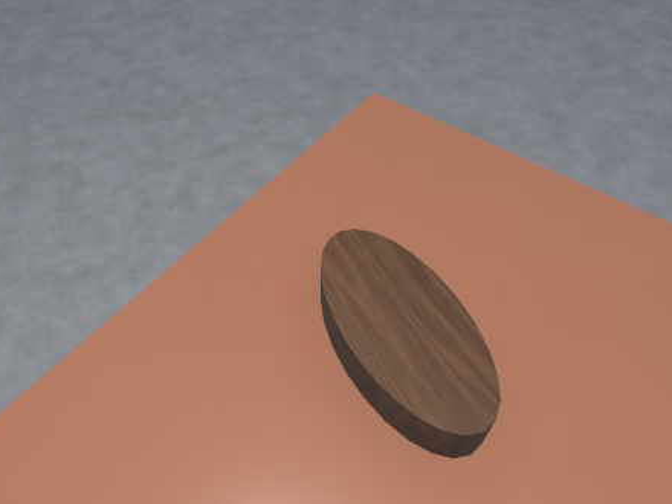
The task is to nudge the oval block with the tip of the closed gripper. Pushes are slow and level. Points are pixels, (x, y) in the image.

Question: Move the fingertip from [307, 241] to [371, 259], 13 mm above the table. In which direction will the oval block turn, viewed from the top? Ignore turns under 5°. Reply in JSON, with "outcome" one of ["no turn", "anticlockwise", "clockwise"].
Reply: {"outcome": "clockwise"}
